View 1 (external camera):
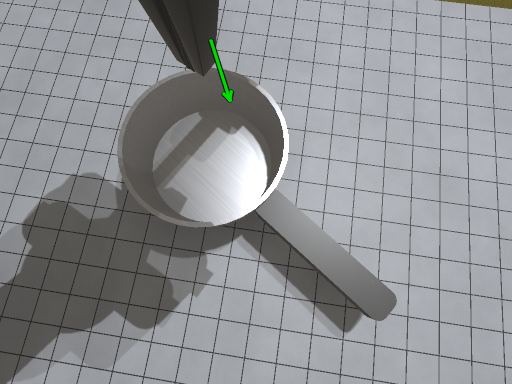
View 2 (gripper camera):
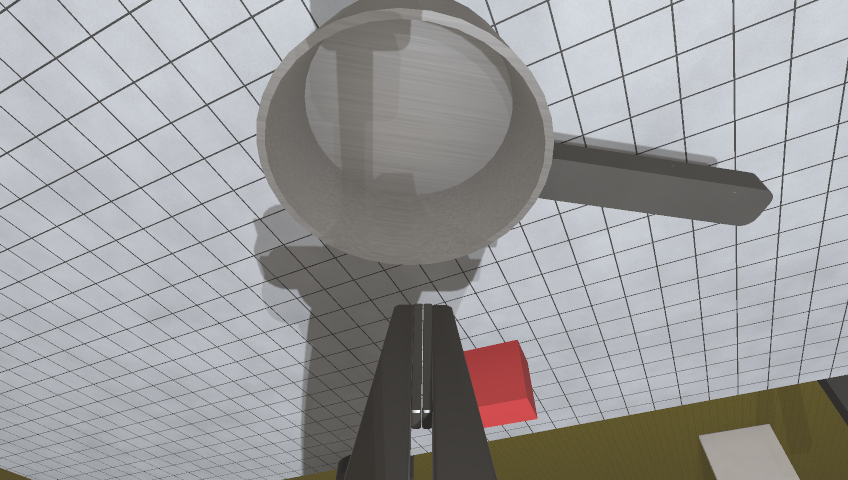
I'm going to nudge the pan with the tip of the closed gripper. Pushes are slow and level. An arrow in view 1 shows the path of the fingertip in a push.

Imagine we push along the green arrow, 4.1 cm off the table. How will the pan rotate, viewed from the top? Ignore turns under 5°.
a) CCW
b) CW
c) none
b
